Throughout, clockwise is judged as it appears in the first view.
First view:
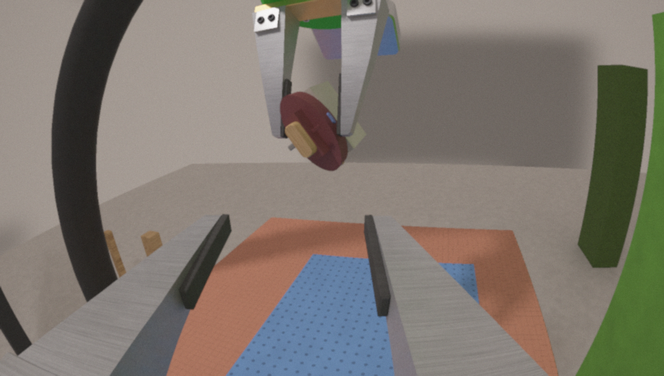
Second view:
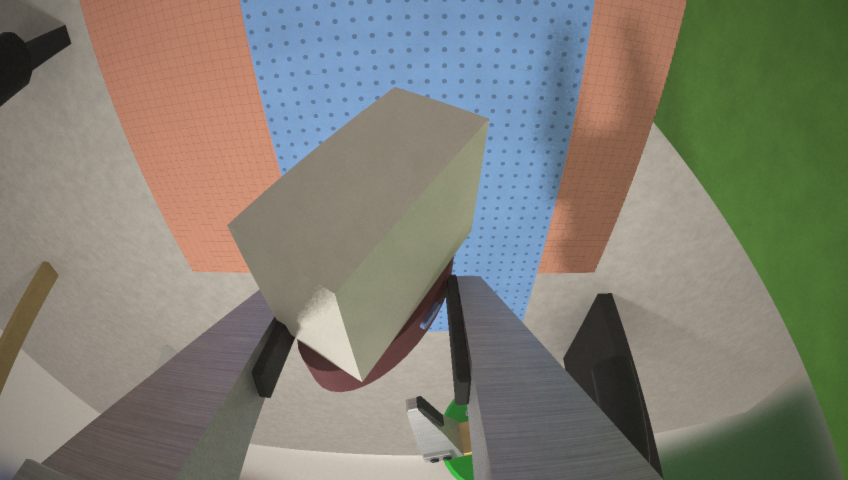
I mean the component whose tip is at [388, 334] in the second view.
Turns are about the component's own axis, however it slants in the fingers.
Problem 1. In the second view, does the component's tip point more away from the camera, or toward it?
away

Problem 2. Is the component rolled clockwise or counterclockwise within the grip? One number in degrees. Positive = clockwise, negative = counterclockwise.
-31

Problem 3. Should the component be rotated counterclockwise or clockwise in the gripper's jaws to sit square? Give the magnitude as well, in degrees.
clockwise, 31°
